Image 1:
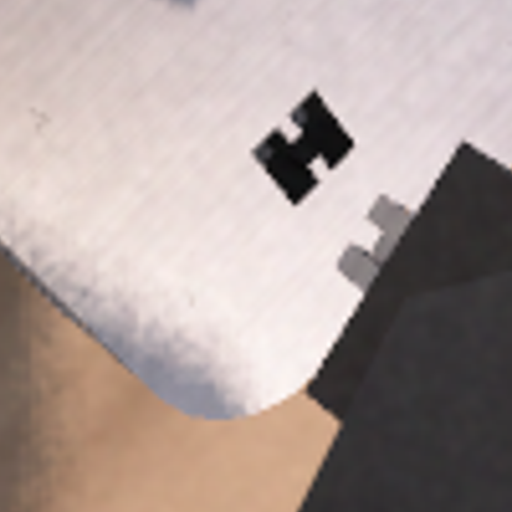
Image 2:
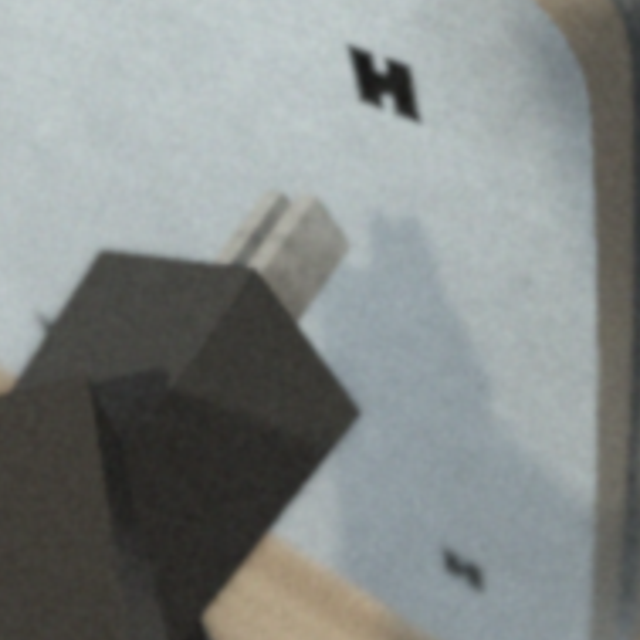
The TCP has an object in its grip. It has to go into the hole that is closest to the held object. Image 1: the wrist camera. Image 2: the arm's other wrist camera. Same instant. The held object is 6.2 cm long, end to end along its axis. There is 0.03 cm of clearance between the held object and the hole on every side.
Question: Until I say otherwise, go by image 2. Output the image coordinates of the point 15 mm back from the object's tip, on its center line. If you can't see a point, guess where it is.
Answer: (142,451)
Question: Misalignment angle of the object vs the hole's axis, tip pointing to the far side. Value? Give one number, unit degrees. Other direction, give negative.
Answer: -1
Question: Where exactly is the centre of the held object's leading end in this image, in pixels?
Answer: (309,217)
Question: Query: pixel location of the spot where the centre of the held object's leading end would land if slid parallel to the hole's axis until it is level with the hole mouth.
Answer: (417,106)
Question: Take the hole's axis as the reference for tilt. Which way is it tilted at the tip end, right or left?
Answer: left
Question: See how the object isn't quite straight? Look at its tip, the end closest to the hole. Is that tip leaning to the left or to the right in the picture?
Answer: Left
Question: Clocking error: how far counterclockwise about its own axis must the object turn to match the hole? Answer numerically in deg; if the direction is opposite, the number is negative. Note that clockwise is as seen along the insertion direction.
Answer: -18
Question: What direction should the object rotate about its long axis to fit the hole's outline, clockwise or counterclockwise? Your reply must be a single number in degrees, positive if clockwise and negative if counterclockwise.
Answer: 18
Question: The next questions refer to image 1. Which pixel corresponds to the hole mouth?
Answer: (304,148)
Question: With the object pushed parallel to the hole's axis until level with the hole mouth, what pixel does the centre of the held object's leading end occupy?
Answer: (265,169)
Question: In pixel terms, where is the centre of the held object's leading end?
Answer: (387,246)
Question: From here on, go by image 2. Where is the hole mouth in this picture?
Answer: (384,83)
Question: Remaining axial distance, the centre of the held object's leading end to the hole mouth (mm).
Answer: 9.6 mm
